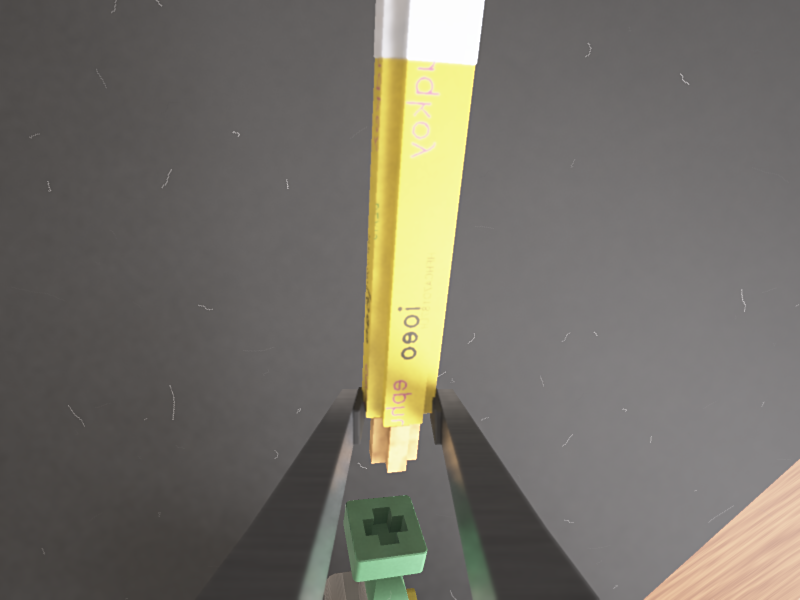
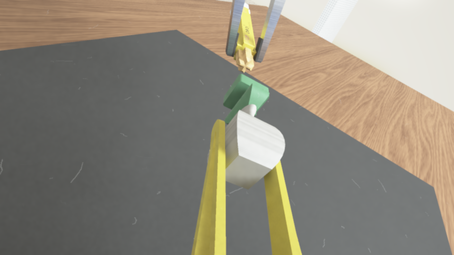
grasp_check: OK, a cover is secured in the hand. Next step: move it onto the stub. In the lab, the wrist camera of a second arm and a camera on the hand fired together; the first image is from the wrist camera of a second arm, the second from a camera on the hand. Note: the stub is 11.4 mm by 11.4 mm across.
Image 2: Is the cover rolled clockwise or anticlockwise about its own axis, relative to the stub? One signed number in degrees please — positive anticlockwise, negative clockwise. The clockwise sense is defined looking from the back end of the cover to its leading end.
-3
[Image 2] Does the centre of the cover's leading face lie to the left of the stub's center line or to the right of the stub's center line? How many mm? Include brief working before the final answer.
Leading end at (245, 92), stub at (245, 66)
Gap along the axis ≈ 26.8 mm
Pushed straight on, it lands at (243, 69)
Its miss has a component of 1.7 px to the left
Scale that way ≈ 1.48 px/mm
Offset = 1.7 / 1.48 = 1.1 mm
So: 1.1 mm left
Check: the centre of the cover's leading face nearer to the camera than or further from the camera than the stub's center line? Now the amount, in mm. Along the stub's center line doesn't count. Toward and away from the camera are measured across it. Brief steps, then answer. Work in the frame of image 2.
Image 2: leading end at (245, 92), stub at (245, 66)
Image 1: leading end at (385, 525), stub at (392, 460)
Let g be the gap along the axis, d the offset away from image 2's camera, and s the offset to the right in image 2
s ≈ -1.2 mm
In image 2 it looks 15.5 mm out along the axis: 0.52 g + 0.86 d + 0.01 s = 15.5
In image 1 it looks 17.7 mm out along the axis: 0.72 g - 0.66 d + 0.24 s = 17.7
Solving: g = 26.7 mm, d = 1.9 mm
So: 1.9 mm further
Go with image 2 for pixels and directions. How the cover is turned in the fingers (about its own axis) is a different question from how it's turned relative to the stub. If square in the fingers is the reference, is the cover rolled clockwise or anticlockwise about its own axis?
Clockwise
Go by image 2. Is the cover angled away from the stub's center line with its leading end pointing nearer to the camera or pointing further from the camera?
Further
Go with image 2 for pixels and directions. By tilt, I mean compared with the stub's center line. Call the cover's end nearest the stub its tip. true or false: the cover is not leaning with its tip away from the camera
false
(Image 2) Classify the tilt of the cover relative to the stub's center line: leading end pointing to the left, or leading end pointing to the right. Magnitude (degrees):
4° right
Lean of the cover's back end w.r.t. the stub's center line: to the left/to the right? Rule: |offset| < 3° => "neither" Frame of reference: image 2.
Left
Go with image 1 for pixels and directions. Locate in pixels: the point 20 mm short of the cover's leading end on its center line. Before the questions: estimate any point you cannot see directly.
(376, 571)
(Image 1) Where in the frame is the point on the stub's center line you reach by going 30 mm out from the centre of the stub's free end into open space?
(385, 539)
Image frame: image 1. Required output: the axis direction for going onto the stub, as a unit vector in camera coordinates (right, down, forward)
[0.06, -0.90, -0.43]
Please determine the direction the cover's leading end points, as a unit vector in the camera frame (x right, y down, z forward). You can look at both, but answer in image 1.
[0.14, -0.90, -0.42]
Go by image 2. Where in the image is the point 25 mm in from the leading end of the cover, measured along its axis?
(245, 120)
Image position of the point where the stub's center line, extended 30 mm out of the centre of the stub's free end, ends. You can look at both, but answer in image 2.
(247, 93)
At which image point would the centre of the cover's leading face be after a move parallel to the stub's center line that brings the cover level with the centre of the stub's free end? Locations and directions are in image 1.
(390, 453)
